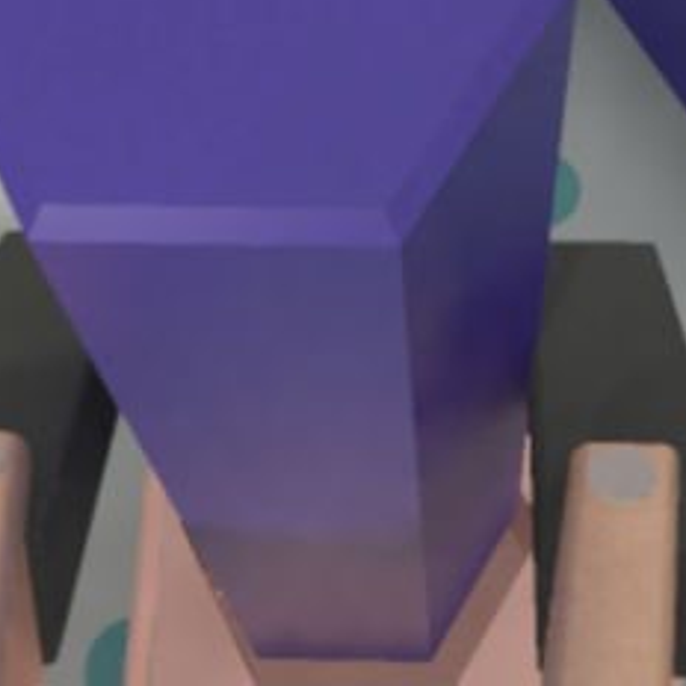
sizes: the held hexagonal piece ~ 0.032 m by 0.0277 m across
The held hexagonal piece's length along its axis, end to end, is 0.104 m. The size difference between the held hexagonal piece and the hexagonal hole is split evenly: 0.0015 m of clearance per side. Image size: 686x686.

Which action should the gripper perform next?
It's lined up and straight, so slide it straight in.

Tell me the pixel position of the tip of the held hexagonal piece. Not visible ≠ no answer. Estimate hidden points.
(351, 509)

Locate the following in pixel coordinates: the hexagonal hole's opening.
(361, 526)

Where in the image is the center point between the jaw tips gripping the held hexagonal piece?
(329, 295)

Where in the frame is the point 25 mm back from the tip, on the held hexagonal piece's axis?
(336, 435)

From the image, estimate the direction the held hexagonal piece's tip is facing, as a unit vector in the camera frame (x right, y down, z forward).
[0.01, 0.52, 0.86]

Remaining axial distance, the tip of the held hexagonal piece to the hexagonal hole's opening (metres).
Can't tell exactly when looking along the axis: about 0.0000 to 0.0120 m. A side view would help.

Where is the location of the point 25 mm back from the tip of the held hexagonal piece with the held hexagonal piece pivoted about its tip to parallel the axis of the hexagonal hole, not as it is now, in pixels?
(335, 436)
